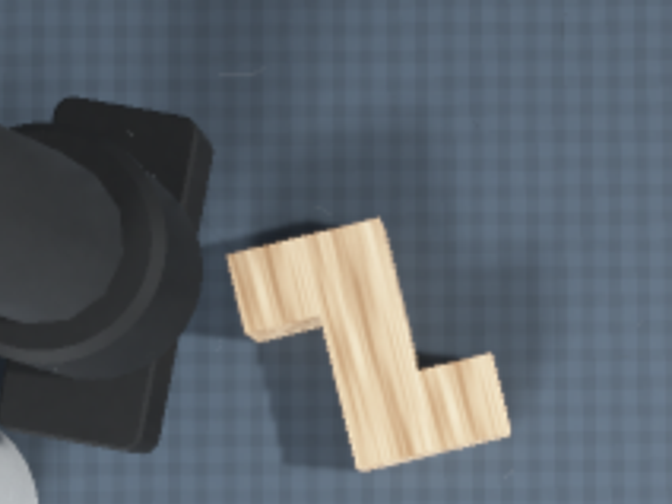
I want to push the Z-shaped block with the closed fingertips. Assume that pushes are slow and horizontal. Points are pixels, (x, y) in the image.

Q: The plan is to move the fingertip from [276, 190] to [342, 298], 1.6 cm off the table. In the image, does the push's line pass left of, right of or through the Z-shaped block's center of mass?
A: Through it

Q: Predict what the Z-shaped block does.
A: It slides along with almost no turn.
